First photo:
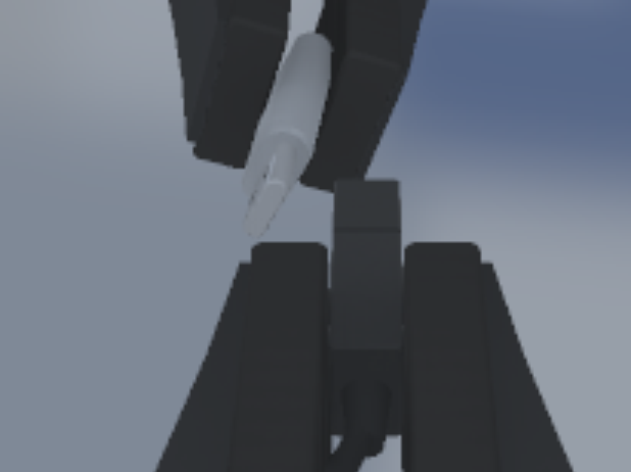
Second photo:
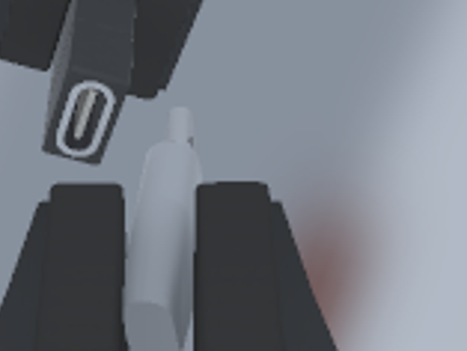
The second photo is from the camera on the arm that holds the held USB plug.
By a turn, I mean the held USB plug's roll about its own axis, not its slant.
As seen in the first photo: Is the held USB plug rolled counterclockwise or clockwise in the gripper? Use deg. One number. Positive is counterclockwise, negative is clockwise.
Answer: -9

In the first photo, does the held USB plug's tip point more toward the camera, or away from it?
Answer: toward

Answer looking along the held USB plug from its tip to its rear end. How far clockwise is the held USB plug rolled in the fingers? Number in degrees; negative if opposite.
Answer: +9

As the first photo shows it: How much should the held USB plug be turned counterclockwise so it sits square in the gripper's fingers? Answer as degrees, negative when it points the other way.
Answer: +9

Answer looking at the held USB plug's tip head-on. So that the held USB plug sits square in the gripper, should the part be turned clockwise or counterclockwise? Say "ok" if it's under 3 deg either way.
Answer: counterclockwise

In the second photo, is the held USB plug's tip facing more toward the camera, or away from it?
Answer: away
